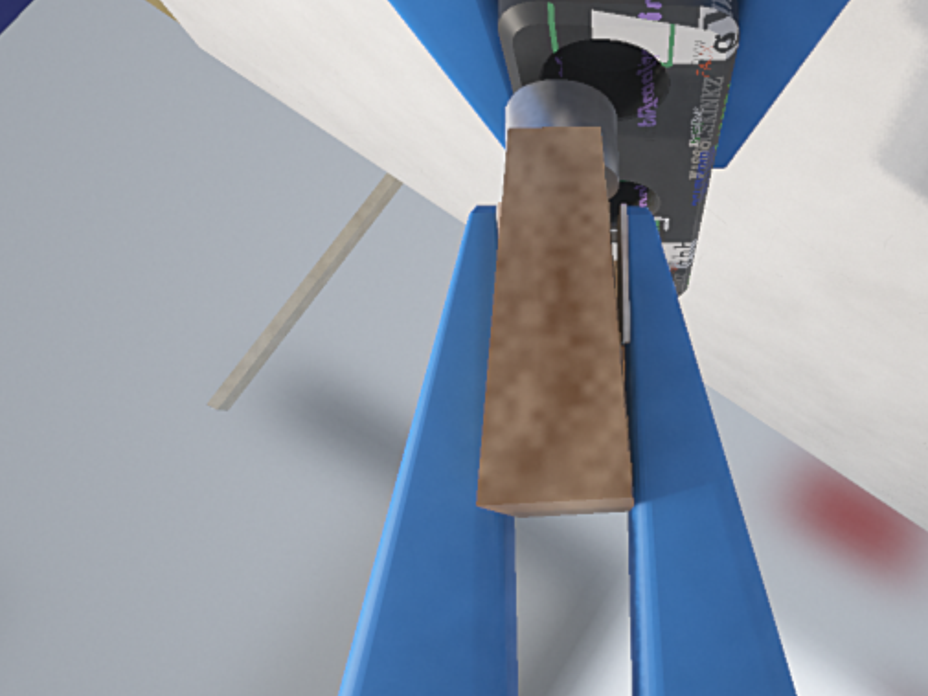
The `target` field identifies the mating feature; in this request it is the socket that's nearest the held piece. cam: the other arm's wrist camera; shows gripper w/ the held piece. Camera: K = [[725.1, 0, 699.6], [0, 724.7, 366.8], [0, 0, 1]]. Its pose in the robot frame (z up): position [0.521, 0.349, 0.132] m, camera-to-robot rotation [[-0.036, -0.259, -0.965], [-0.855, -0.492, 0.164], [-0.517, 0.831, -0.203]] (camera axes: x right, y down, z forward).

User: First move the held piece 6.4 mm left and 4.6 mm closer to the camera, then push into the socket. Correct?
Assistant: Not yet. That move goes the wrong way. Move the held piece 6.4 mm right and 4.6 mm closer to the camera. Then guide it straight in.
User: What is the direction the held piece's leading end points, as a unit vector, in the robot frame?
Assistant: [0.02, 0.57, -0.82]
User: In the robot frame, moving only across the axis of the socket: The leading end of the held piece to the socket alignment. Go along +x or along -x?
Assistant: +x
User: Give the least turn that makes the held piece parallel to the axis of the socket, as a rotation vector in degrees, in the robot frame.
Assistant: [-1, 1, 1]
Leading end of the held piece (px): [562, 112]
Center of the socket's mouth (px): [605, 83]
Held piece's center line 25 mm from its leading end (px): [564, 267]
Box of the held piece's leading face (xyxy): [508, 79, 613, 140]
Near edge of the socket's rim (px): [607, 40]
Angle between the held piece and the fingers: 14°
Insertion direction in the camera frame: [-0.04, -0.96, 0.26]
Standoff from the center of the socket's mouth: 2.0 mm
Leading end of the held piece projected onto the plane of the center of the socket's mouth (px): [562, 100]
